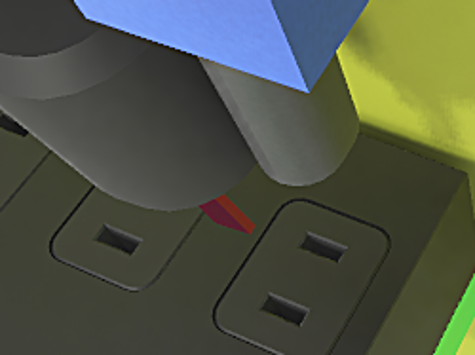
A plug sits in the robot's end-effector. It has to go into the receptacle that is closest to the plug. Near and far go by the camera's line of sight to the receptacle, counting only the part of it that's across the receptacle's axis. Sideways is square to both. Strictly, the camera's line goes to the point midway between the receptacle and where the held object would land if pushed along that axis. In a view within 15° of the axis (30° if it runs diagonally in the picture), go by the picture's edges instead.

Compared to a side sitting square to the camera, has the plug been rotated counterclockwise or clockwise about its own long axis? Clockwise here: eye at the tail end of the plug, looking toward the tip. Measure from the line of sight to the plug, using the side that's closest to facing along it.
Counterclockwise
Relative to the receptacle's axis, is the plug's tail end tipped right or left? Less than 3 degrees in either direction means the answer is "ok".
Left
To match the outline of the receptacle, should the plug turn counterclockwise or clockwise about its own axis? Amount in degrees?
Clockwise, 1 degree
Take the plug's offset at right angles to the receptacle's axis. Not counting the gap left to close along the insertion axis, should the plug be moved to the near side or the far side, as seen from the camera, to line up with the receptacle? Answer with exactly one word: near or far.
near
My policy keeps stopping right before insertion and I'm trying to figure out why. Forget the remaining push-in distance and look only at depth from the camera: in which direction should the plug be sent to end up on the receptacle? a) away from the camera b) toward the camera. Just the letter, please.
b
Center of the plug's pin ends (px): (258, 189)
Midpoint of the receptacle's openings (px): (303, 277)
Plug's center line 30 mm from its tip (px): (143, 62)
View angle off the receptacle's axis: 30 degrees
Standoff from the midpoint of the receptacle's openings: 22.1 mm
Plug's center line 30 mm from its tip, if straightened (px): (182, 57)
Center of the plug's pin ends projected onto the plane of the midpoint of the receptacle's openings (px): (296, 256)
